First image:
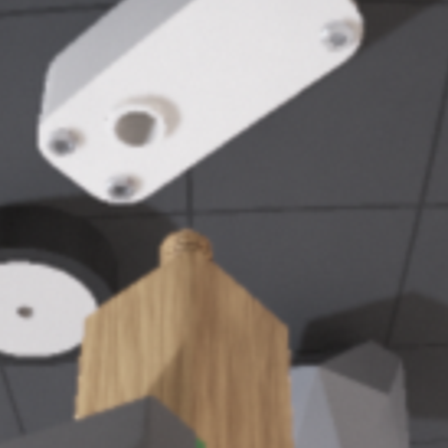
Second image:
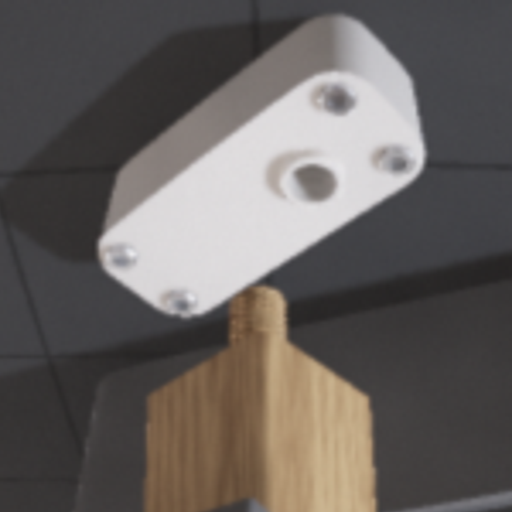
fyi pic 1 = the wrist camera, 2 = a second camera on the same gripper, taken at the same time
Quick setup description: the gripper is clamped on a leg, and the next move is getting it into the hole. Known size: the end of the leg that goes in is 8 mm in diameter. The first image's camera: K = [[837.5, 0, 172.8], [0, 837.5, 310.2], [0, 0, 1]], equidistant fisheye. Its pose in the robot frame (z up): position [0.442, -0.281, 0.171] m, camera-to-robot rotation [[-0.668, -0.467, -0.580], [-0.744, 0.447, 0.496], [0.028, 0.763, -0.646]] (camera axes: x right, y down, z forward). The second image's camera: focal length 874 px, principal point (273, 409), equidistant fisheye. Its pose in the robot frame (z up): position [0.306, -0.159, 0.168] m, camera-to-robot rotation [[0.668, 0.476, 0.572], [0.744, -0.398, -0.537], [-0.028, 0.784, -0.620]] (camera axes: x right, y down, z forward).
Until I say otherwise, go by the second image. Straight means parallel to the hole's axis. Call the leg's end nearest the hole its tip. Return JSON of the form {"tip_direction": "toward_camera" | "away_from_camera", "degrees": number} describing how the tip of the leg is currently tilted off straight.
{"tip_direction": "toward_camera", "degrees": 4}
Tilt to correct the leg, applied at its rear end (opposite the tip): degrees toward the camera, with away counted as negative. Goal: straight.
4°
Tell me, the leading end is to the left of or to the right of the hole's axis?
left
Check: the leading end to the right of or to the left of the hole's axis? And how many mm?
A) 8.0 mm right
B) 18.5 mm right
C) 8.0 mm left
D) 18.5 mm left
C
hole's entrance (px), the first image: (136, 129)
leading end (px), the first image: (187, 248)
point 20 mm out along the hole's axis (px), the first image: (136, 202)
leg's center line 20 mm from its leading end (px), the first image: (185, 342)
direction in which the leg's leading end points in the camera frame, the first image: [0.02, -0.71, 0.70]
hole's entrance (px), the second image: (312, 184)
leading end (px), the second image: (257, 303)
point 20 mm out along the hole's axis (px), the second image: (312, 262)
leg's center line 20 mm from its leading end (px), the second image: (259, 420)
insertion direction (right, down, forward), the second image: [0.03, -0.78, 0.62]
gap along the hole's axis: 29.9 mm
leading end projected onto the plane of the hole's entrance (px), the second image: (265, 178)
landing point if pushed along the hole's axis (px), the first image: (180, 132)
